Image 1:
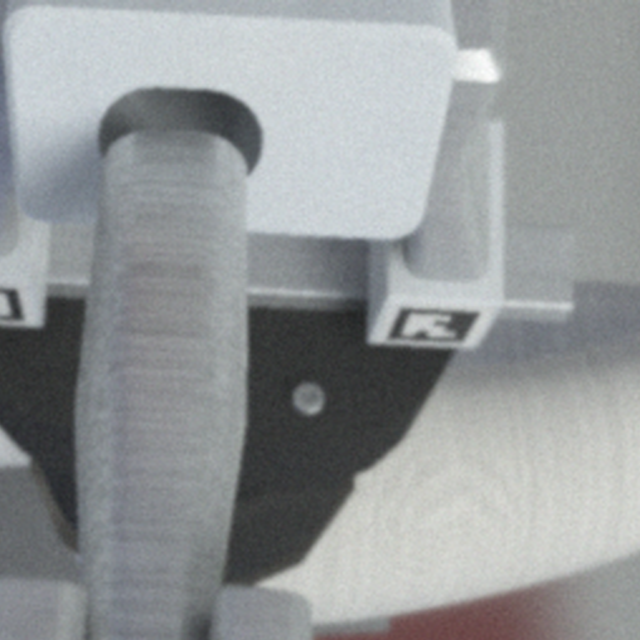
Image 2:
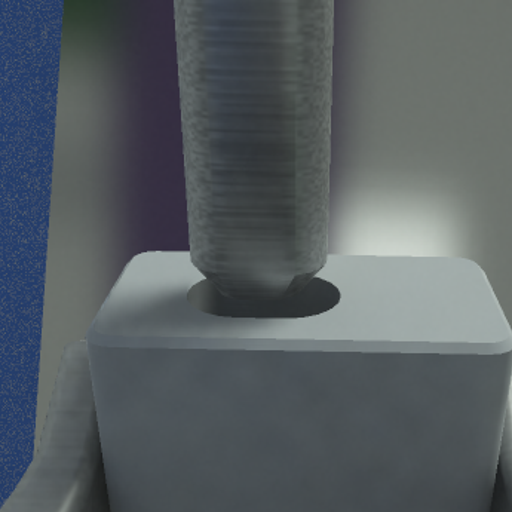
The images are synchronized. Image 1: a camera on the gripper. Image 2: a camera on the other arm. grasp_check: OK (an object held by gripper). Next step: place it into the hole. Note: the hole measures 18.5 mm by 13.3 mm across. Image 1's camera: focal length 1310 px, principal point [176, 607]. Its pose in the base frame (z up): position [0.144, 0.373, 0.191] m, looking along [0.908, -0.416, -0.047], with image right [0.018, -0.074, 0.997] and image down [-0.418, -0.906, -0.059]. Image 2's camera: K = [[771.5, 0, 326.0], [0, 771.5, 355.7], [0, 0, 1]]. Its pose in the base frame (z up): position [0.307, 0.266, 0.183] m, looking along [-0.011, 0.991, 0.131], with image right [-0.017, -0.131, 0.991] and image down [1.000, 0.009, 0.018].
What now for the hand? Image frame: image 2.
It's lined up and straight, so slide it straight in.
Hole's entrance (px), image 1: [180, 141]
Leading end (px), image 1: [175, 152]
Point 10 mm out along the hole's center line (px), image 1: [177, 198]
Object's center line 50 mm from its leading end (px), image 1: [155, 494]
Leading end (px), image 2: [259, 289]
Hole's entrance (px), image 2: [264, 294]
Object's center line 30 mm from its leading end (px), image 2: [254, 15]
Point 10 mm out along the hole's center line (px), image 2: [262, 214]
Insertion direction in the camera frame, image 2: [-0.02, 0.88, 0.48]
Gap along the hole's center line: 1.0 mm
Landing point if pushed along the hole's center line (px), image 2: [259, 296]
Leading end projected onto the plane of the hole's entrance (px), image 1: [176, 147]
